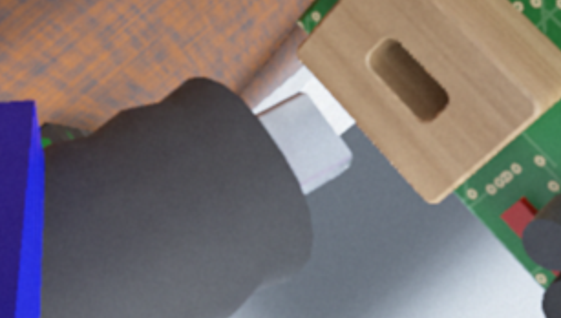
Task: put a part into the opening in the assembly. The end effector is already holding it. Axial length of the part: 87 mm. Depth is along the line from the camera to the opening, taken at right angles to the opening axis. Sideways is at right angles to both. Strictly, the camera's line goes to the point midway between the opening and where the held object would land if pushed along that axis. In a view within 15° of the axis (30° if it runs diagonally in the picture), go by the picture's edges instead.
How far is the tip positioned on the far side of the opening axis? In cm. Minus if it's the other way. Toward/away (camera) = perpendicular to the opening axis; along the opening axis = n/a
0.0
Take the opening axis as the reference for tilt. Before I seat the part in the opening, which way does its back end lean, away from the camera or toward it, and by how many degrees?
Away from the camera, by 16 degrees.
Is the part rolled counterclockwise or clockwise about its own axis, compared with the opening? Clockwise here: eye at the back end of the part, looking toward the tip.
Clockwise
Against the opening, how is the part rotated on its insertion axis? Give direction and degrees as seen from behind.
Clockwise 4°
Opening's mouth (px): [406, 79]
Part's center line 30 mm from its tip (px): [68, 270]
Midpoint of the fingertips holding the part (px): [17, 242]
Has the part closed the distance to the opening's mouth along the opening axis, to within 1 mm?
No
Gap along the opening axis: 1.9 cm
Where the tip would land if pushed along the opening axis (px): [408, 77]
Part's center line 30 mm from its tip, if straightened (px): [120, 253]
